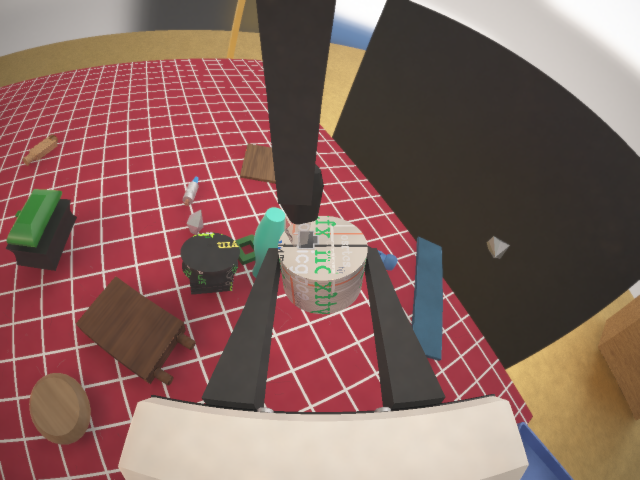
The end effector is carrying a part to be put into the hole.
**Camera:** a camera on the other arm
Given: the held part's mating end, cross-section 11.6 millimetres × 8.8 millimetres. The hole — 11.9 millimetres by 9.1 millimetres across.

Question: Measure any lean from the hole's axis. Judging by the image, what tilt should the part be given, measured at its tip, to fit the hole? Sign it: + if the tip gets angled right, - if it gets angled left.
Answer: 9°
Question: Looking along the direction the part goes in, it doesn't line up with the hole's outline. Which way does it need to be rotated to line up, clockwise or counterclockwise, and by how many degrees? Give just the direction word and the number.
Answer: clockwise 27
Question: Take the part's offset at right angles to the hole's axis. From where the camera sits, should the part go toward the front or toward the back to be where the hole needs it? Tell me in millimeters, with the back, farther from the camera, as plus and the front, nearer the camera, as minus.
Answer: +10.2 mm
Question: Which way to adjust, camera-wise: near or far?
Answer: Far.
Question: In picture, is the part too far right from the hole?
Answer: No
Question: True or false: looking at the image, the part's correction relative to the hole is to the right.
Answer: True
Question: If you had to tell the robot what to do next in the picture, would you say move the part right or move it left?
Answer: I'd say move it right.
